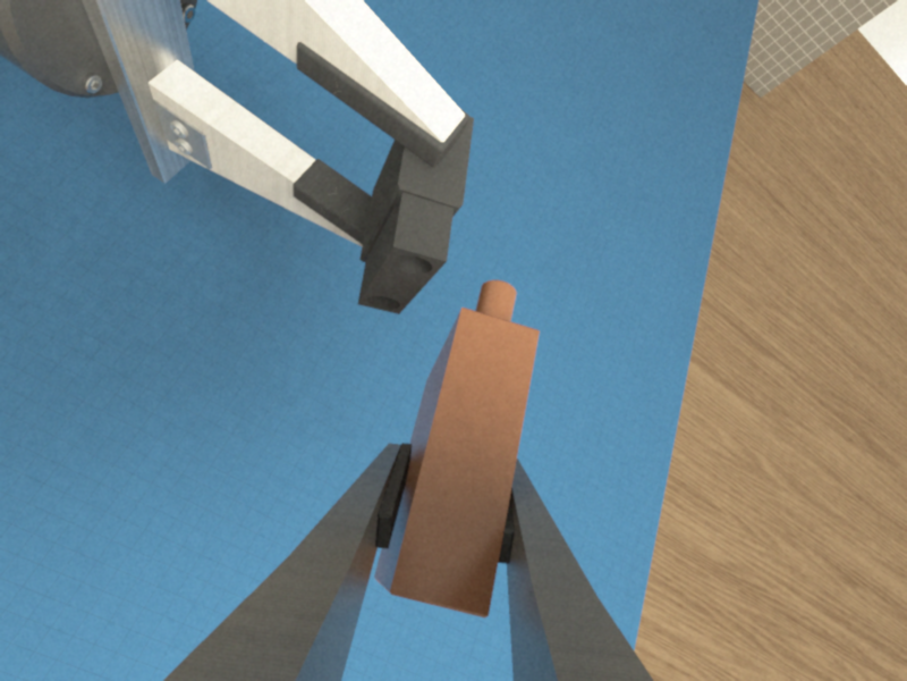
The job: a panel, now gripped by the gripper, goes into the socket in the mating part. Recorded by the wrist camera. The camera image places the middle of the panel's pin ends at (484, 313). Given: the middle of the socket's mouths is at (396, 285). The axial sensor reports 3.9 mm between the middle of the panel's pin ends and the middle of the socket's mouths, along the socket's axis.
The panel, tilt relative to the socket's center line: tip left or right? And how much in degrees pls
Right, 7 deg
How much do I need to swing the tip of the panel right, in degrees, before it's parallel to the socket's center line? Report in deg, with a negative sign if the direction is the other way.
-7
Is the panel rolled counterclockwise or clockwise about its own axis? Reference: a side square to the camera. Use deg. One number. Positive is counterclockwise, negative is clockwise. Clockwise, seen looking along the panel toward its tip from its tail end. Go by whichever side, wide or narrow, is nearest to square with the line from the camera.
-8
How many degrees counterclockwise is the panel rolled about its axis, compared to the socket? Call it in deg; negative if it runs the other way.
11
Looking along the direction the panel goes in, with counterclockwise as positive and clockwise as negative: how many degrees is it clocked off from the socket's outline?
11°
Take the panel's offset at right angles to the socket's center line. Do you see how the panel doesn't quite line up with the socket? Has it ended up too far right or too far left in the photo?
It's ended up too far right.
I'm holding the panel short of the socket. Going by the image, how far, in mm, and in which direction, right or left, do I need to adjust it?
22 mm, left
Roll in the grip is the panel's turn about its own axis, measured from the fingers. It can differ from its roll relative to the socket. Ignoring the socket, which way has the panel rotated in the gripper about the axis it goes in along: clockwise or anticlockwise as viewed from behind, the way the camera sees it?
clockwise
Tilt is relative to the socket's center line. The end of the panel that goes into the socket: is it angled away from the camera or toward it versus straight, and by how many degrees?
Away from the camera, 6°
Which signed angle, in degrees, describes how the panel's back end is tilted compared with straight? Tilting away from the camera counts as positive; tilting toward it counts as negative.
-6°
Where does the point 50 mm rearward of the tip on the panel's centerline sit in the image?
(434, 530)
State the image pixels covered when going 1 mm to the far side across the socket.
1.7
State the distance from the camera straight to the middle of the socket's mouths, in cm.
12.5 cm
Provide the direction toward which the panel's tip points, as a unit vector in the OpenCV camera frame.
[0.22, -0.89, 0.40]
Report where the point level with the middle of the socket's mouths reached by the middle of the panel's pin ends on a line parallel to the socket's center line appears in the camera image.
(485, 298)
